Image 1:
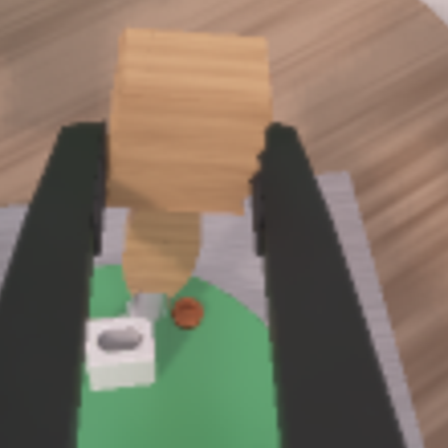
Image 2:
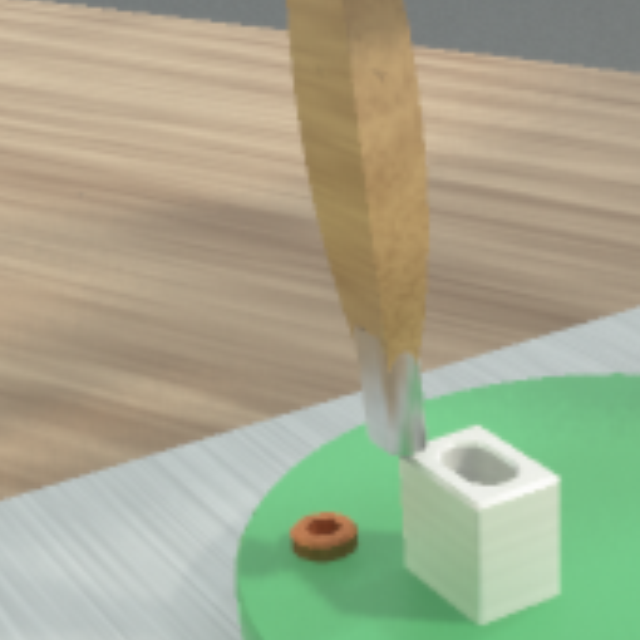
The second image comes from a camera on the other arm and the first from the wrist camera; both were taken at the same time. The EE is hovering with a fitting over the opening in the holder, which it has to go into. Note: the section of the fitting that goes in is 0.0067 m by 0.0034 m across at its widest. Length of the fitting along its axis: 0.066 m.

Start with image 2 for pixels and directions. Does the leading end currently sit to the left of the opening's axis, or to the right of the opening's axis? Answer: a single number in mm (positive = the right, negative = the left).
-6.1
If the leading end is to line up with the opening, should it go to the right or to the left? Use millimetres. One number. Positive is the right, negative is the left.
6.1
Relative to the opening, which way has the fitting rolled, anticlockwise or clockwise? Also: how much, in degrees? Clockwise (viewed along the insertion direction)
Clockwise, 7°
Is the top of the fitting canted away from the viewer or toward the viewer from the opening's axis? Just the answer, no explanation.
Away
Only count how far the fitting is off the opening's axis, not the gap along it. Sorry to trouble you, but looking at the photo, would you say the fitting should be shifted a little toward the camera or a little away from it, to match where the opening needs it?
toward
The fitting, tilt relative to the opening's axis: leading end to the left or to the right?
Right
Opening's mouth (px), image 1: (119, 338)
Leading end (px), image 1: (147, 309)
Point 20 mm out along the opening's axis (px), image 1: (114, 282)
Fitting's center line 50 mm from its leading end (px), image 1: (181, 139)
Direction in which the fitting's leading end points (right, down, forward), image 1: [-0.11, 0.69, 0.71]
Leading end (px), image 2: (398, 442)
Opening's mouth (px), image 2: (477, 462)
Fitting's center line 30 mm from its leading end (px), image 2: (345, 19)
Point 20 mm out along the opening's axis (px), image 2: (470, 200)
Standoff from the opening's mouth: 0.9 mm
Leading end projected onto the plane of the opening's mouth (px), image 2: (398, 452)
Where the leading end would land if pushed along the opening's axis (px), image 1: (147, 312)
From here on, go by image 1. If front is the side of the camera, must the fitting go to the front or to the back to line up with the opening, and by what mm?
To the front, 4.1 mm.
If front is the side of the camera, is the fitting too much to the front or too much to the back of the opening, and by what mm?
Too much to the back, 4.1 mm.
